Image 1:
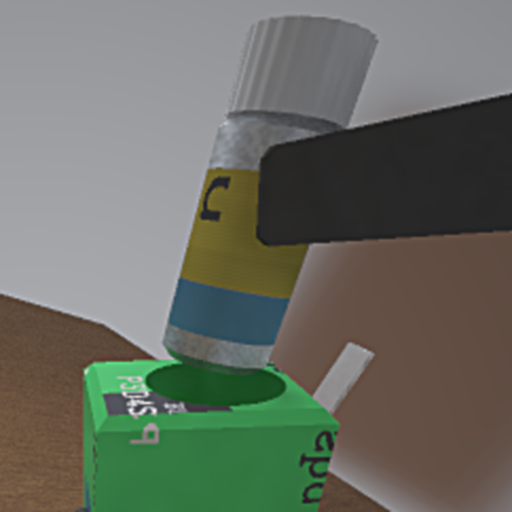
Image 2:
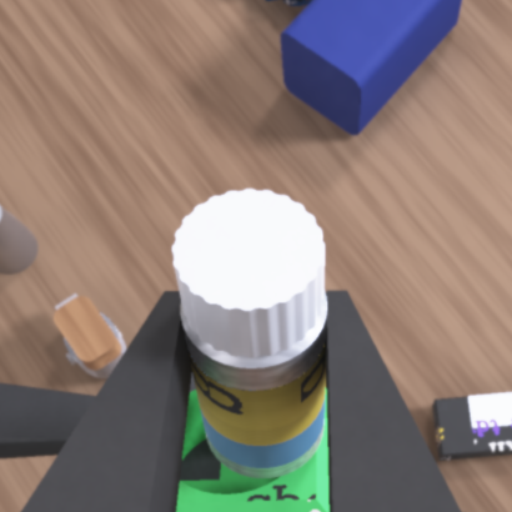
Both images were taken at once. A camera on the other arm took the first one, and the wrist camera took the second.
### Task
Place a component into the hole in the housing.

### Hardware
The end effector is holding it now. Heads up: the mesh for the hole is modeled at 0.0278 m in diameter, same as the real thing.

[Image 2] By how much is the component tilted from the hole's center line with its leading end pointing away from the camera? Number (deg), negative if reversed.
12
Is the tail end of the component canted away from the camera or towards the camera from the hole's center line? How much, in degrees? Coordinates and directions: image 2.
12° towards
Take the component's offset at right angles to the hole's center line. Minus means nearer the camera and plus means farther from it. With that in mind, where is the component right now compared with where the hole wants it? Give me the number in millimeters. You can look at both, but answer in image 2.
-1.9 mm
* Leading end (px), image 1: (210, 362)
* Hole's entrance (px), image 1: (213, 381)
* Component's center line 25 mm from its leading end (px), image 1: (250, 232)
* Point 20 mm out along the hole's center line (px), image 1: (226, 276)
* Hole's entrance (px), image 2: (232, 433)
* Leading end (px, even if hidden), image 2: (265, 428)
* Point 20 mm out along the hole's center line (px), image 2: (218, 361)
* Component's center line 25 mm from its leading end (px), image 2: (258, 359)
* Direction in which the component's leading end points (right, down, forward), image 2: [0.00, 0.50, 0.86]
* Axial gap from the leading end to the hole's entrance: 2.0 mm
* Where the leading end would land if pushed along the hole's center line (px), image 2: (266, 435)
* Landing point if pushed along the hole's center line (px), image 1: (209, 371)
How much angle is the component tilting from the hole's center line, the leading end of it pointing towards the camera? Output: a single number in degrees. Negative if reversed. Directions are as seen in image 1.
6
